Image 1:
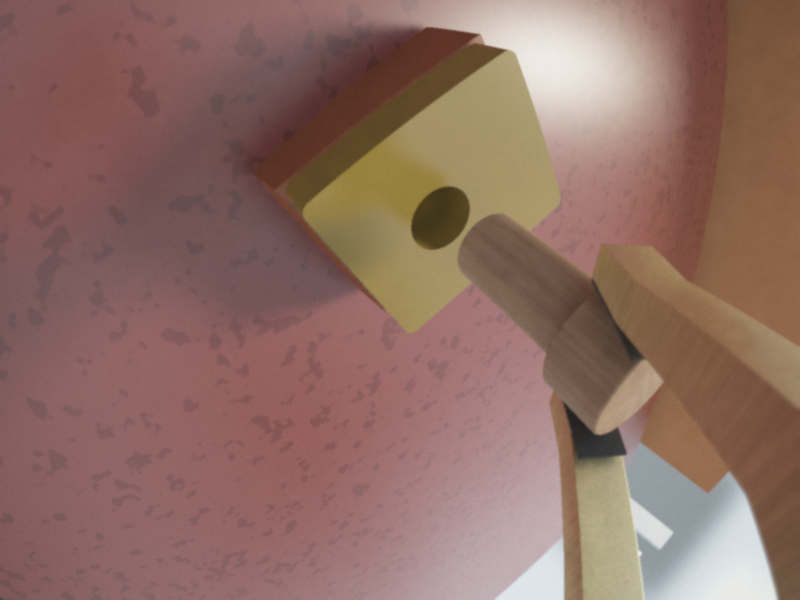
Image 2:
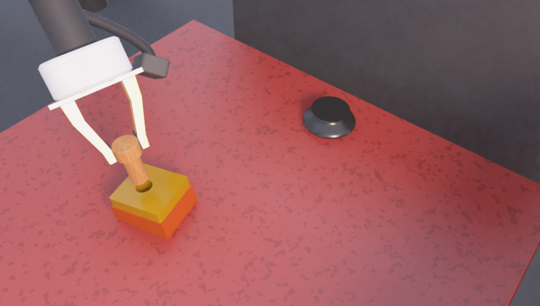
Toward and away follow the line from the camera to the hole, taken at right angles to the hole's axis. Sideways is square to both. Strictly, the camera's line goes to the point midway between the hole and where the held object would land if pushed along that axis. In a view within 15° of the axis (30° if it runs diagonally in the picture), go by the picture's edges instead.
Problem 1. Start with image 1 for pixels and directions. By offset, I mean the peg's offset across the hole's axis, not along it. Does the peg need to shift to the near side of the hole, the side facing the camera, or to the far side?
near
